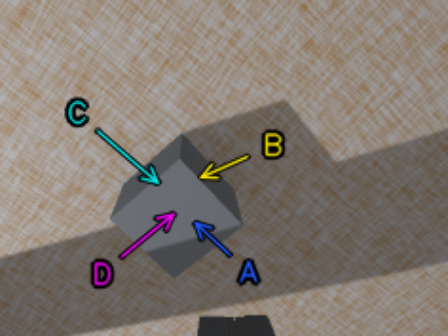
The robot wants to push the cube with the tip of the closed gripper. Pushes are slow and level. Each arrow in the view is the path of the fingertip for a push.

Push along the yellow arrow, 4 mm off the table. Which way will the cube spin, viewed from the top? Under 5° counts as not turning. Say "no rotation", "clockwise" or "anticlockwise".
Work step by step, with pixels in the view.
The push goes from (247, 156) to (201, 177).
In the view, it goes mostly left.
The center of mass is at (178, 203). Projected to the push's height, it's at (178, 189).
The push's line passes through the center of mass.
Pushing left, through the center of mass, slides it with almost no turn.
Answer: no rotation
